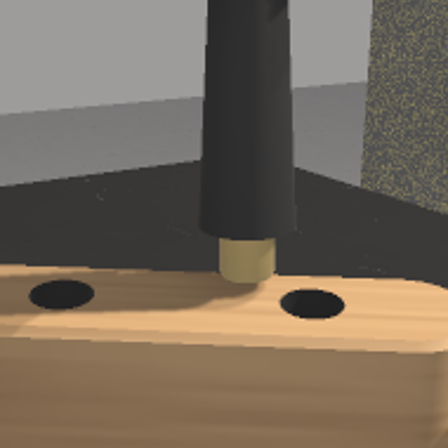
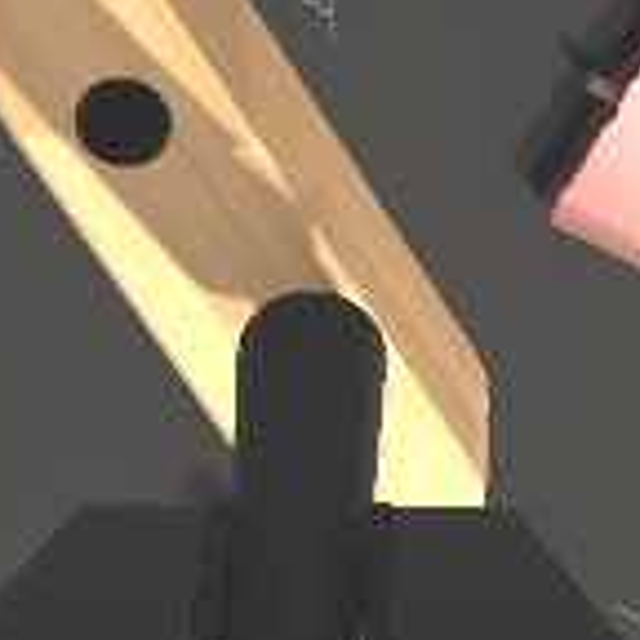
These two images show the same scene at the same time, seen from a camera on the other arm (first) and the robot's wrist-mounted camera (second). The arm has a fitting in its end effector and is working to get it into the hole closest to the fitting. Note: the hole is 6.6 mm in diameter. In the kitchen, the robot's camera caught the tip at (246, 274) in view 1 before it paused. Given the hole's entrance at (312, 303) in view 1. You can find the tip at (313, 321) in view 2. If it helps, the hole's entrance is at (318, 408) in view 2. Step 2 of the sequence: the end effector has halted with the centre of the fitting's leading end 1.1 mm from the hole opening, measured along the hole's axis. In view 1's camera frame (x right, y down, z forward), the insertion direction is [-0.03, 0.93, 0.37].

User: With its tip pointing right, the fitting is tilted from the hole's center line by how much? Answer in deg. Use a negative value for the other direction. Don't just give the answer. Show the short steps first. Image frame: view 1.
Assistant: Tip at (246, 274)
20 mm back along its center line: (247, 83)
If it were straight, that would be at (252, 88)
The difference has a component of 5.2 px left
At about 10.28 px/mm, that's 5.2 / 10.28 = 0.5 mm
Its rear end leans asin(0.5 / 20) = 1° that way, so its tip points right
So: 1
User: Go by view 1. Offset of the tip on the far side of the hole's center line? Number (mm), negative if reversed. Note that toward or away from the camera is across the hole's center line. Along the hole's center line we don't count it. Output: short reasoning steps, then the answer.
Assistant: View 1: tip at (246, 274), hole at (312, 303)
View 2: tip at (313, 321), hole at (318, 408)
Let g be the gap along the axis, d the offset away from view 1's camera, and s the offset to the right in view 1
s ≈ -6.8 mm
In view 1 it looks 2.6 mm out along the axis: 0.89 g + 0.46 d + 0.02 s = 2.6
In view 2 it looks -5.8 mm out along the axis: 0.54 g - 0.51 d + 0.66 s = -5.8
Solving: g = 1.1 mm, d = 3.8 mm
So: 3.8
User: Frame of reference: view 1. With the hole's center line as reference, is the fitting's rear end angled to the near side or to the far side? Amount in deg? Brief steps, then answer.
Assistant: If it were straight, the fitting would be seen about 64° from end-on
It's seen about 69° from end-on
Its rear end leans 69 - 64 = 5° to the far side, so its tip points to the near side
So: 5 deg to the far side
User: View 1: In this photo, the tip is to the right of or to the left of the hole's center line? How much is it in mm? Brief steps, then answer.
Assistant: Tip at (246, 274), hole at (312, 303)
Gap along the axis ≈ 1.1 mm
Pushed straight in, it lands at (246, 284)
Its miss has a component of 66.5 px left
Scale that way ≈ 9.83 px/mm
Offset = 66.5 / 9.83 = 6.8 mm
So: 6.8 mm left
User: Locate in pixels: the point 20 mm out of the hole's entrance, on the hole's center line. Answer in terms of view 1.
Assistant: (322, 114)
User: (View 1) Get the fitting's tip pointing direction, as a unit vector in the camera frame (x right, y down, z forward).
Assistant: [0.00, 0.96, 0.29]
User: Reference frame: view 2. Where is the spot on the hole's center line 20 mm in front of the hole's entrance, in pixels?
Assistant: (290, 583)
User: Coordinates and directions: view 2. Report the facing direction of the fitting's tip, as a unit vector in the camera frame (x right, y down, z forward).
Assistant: [0.00, -0.37, 0.93]
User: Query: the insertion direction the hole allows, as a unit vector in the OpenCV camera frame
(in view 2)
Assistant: [0.06, -0.43, 0.90]
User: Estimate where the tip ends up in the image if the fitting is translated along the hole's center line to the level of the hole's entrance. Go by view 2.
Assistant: (315, 313)
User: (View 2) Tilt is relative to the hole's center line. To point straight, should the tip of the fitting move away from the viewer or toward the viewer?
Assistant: toward
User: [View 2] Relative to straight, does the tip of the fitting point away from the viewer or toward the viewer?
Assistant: away
